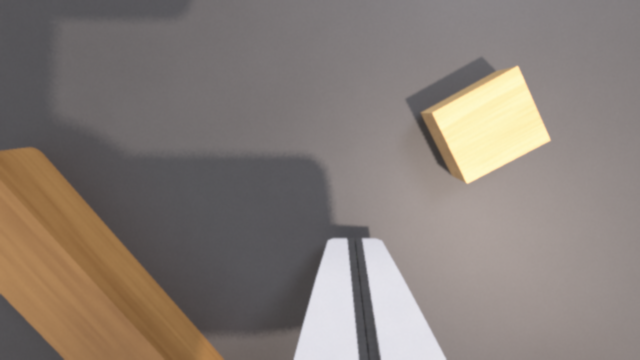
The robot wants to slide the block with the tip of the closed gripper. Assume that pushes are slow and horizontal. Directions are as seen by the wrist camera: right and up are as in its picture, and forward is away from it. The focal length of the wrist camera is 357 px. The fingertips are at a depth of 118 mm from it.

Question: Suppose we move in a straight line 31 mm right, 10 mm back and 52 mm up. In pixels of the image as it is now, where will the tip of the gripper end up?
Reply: (461, 78)

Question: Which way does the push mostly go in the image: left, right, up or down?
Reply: up

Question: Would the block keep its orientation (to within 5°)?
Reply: No

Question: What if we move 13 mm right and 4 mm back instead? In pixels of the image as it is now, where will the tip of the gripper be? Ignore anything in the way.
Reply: (394, 245)

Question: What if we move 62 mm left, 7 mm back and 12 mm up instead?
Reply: (155, 210)
